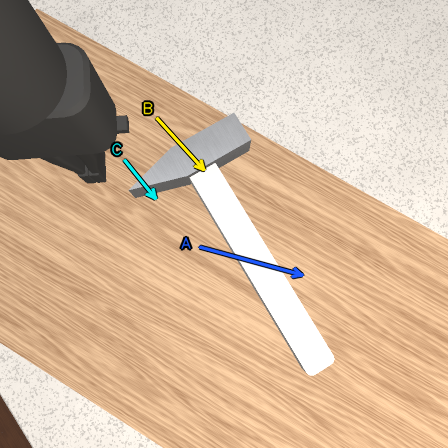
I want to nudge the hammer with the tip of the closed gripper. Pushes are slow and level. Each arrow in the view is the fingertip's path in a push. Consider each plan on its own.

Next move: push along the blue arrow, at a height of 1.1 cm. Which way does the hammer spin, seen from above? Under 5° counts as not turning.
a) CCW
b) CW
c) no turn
a

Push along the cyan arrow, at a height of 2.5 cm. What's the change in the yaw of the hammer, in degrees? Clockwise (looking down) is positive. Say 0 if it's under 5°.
-24
